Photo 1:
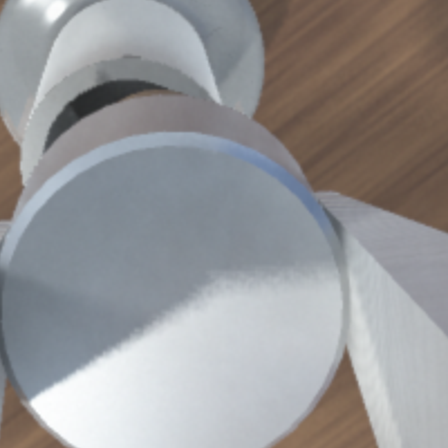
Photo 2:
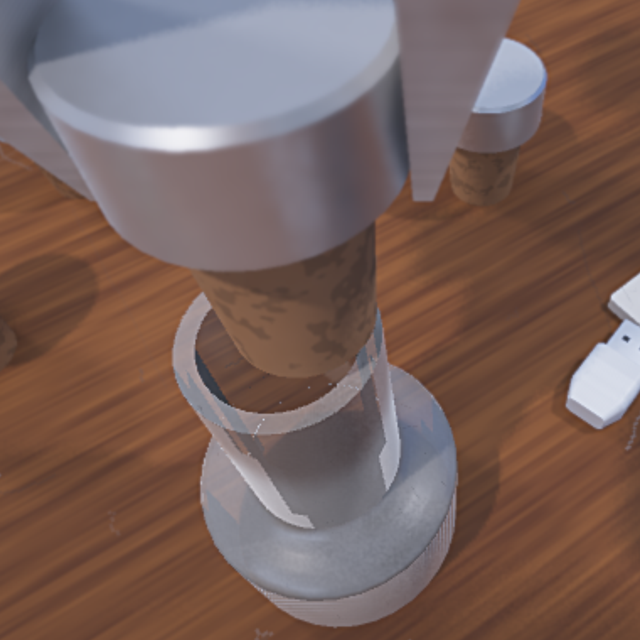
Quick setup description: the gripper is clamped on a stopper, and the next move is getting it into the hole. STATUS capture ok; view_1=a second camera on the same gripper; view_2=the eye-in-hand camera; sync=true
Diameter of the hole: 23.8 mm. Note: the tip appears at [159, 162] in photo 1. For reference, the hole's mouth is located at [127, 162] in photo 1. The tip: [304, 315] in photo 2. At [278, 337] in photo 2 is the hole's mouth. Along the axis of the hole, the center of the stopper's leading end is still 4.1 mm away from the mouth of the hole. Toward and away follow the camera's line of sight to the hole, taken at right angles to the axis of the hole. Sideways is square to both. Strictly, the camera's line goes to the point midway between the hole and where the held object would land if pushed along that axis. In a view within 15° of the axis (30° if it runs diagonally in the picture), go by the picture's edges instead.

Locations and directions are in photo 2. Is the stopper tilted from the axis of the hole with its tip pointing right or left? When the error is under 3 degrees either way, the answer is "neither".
neither
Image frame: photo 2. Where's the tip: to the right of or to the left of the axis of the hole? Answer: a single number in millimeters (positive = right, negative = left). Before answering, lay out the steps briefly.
Tip at [304, 315], hole at [278, 337]
Gap along the axis ≈ 4.1 mm
Pushed straight in, it lands at [310, 331]
Its miss has a component of 31.5 px right
Scale that way ≈ 7.11 px/mm
Offset = 31.5 / 7.11 = 4.4 mm
=> 4.4
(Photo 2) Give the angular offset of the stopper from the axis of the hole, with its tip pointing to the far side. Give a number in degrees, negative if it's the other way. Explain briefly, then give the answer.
Tip at [304, 315]
30 mm back along its center line: [256, 145]
If it were straight, that would be at [253, 157]
The difference has a component of 11.2 px to the far side
At about 6.78 px/mm, that's 11.2 / 6.78 = 1.7 mm
Its back end leans asin(1.7 / 30) = 3° that way, so its tip points to the near side
=> -3
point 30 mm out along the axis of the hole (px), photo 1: [127, 261]
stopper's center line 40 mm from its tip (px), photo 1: [170, 292]
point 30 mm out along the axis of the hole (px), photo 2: [220, 192]
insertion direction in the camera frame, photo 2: [0.00, 0.55, 0.84]
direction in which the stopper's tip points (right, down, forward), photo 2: [0.00, 0.60, 0.80]
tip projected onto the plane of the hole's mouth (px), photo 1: [158, 151]
